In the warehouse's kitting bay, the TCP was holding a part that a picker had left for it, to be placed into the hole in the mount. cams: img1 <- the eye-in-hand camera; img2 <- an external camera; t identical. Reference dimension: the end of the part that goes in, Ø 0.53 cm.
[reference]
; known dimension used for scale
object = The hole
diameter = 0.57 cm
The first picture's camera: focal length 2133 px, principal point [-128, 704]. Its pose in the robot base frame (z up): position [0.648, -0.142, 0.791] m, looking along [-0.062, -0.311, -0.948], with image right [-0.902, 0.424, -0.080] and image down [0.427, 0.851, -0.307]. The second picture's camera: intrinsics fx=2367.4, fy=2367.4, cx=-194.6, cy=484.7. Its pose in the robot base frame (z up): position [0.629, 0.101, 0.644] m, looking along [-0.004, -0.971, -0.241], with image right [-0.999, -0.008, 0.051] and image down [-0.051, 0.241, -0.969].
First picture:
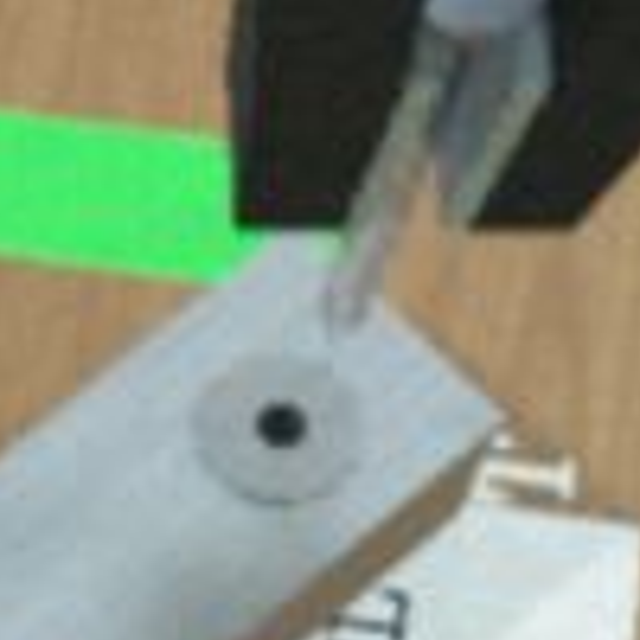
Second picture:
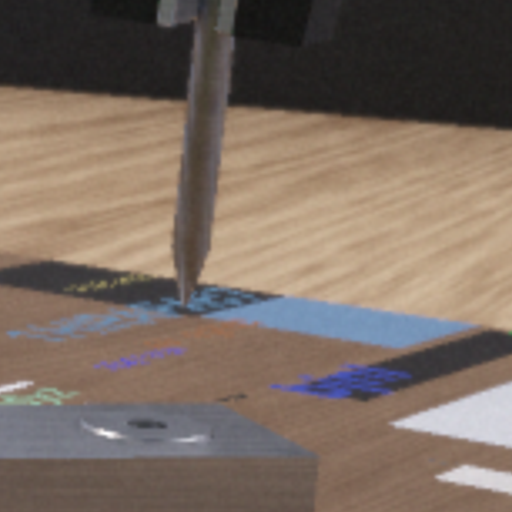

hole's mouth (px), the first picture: [282, 425]
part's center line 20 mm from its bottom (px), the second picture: [200, 161]
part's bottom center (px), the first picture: [330, 338]
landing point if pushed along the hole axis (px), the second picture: [173, 425]
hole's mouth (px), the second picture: [146, 424]
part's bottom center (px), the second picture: [184, 305]
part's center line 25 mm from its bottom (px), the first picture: [375, 219]
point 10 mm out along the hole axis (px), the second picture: [153, 353]
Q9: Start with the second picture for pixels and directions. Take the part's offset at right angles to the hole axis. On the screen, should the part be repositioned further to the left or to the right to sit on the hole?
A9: It should be repositioned further to the left.
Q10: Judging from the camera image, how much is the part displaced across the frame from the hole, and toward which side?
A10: 3.6 mm toward the right
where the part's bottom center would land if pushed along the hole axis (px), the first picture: [311, 411]
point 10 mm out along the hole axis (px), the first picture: [291, 384]
